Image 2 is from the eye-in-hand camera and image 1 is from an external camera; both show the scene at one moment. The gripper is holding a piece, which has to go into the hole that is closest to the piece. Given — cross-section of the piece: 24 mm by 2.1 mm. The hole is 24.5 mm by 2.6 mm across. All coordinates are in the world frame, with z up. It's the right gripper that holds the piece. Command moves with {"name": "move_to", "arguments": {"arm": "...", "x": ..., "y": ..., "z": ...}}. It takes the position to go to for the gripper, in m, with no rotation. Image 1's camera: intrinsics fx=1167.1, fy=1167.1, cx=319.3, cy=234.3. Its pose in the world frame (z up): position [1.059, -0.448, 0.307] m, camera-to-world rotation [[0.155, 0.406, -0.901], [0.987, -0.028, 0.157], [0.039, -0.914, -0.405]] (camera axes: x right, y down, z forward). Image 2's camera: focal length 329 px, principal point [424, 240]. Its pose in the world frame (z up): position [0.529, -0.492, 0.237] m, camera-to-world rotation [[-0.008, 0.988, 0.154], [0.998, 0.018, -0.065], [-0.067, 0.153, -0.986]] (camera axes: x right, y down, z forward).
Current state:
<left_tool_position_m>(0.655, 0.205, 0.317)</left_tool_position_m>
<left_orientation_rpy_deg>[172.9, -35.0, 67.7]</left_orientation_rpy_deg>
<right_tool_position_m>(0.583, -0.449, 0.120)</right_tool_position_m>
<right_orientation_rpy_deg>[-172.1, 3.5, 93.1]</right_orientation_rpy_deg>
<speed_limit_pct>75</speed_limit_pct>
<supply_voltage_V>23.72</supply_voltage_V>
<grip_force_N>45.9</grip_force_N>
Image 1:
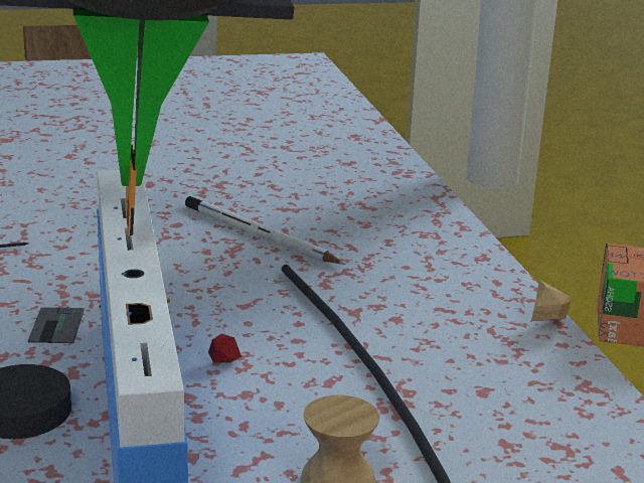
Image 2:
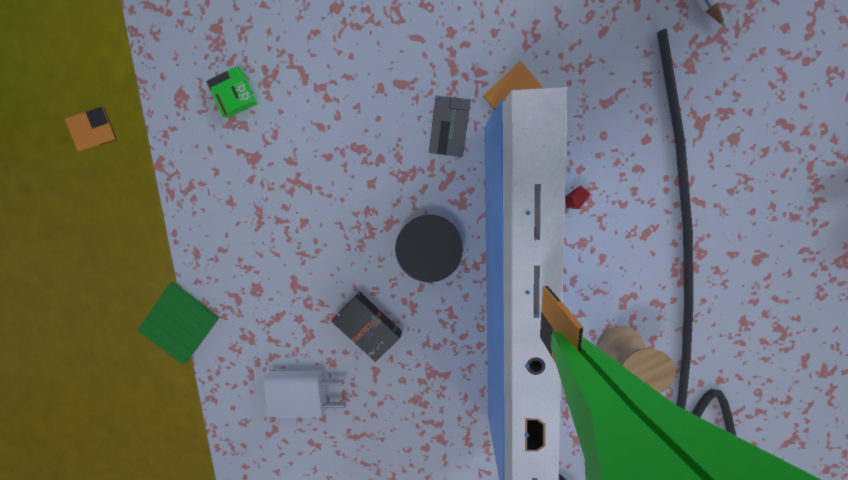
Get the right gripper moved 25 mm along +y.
{"name": "move_to", "arguments": {"arm": "right", "x": 0.583, "y": -0.424, "z": 0.120}}
